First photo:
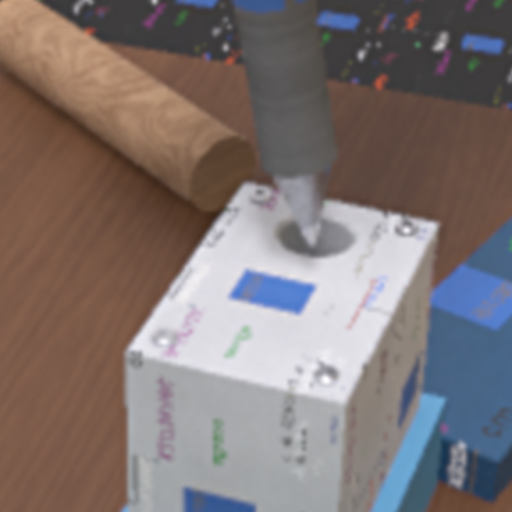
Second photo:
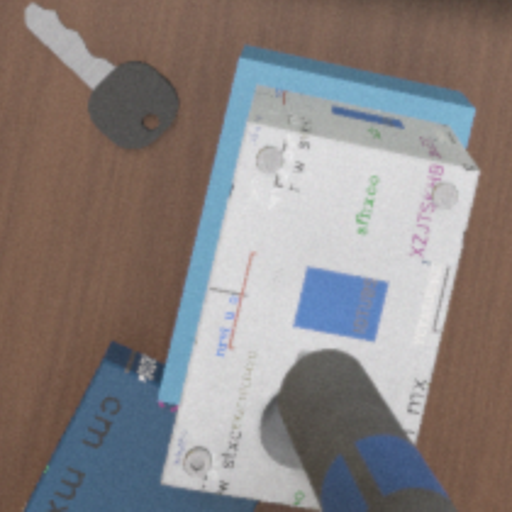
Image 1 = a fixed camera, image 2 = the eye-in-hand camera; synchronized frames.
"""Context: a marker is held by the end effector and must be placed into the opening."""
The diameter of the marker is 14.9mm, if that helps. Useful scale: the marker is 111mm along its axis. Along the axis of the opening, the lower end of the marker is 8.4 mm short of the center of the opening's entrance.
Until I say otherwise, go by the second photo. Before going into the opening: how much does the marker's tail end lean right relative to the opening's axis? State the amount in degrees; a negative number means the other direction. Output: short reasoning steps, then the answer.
Leading end at (302,353)
50 mm back along its center line: (370,480)
If it were straight, that would be at (302,485)
The difference has a component of 68.3 px right
At about 7.45 px/mm, that's 68.3 / 7.45 = 9.2 mm
Its tail end leans asin(9.2 / 50) = 11° that way, so its leading end points left
Answer: +11

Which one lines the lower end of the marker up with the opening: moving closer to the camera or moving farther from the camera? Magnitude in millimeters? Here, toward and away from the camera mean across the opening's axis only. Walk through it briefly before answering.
The second photo: leading end at (302,353), opening at (302,428)
The first photo: leading end at (312,243), opening at (316,234)
Let g be the gap along the axis, d the offset away from the second photo's camera, and s the offset to the right in the second photo
s ≈ -0.1 mm
In the second photo it looks -12.1 mm out along the axis: 0.39 g + 0.92 d = -12.1
In the first photo it looks -1.7 mm out along the axis: 0.85 g + 0.53 d + 0.02 s = -1.7
Solving: g = 8.4 mm, d = -16.7 mm
Answer: Farther, 16.7 mm
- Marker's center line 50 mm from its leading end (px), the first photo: (275,9)
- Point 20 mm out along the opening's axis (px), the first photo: (321,149)
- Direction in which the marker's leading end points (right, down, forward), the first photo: [0.14, 0.81, 0.57]
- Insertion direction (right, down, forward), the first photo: [-0.04, 0.81, 0.59]
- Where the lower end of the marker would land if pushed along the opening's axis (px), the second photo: (302,337)
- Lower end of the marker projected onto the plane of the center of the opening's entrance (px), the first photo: (310,278)
